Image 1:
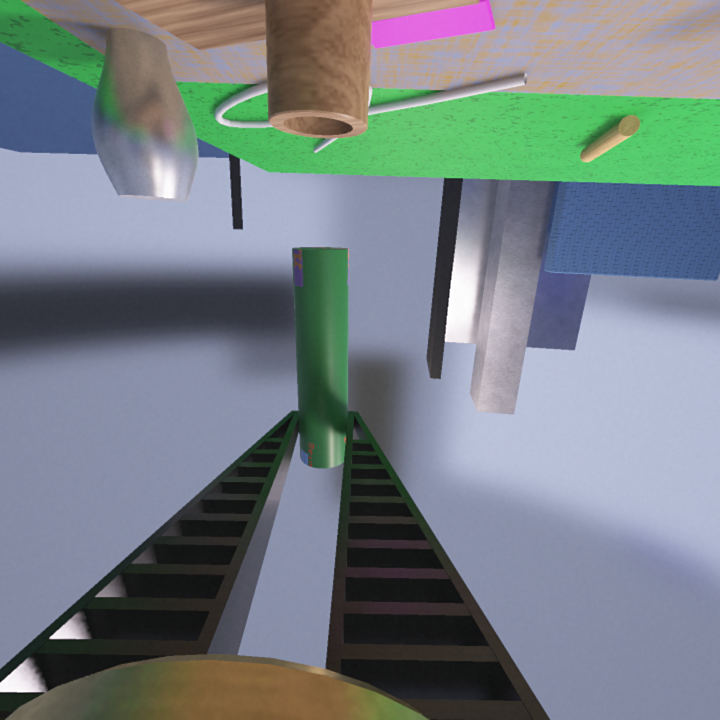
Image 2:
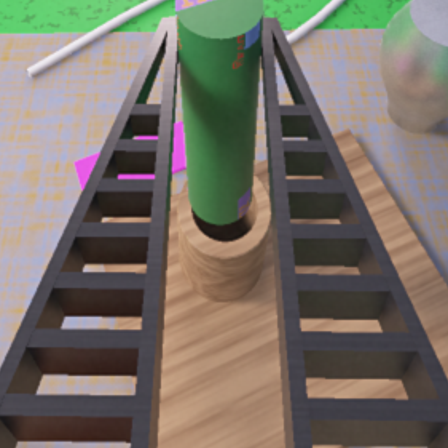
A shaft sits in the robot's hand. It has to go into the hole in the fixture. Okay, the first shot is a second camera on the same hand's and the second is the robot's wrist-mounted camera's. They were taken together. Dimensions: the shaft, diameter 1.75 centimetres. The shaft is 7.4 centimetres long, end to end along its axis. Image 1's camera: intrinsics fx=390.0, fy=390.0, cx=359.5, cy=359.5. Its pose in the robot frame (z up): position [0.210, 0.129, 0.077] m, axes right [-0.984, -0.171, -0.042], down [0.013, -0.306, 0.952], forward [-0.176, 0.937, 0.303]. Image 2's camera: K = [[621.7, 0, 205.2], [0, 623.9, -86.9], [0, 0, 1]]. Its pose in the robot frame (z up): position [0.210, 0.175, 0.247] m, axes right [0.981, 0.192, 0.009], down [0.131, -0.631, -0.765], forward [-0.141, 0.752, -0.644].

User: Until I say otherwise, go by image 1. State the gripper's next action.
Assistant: Shift the shaft 12.6 mm further from the camera. Then push it straight in.

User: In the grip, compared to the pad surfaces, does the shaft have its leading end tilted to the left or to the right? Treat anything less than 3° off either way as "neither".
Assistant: neither

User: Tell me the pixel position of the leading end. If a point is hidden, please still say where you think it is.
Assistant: [320, 248]

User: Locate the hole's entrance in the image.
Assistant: [318, 126]

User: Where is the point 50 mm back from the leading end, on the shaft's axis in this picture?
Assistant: [323, 396]

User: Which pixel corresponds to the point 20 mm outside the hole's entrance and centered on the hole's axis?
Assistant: [317, 196]

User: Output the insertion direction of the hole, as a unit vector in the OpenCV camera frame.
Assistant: [0.04, -0.95, -0.30]

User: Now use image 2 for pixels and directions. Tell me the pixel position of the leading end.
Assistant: [220, 191]

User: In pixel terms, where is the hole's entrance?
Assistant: [224, 207]

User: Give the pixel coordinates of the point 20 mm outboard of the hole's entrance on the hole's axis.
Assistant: [226, 176]

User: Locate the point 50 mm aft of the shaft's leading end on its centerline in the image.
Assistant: [219, 77]

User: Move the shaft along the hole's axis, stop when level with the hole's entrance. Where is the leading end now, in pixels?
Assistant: [217, 247]

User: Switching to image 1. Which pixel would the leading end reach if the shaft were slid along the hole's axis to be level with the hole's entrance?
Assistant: [322, 115]

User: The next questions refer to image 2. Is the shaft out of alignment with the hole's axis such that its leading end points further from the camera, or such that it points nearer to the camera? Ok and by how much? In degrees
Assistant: Nearer, 1°

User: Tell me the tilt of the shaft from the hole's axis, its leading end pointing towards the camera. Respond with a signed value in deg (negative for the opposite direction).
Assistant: 1
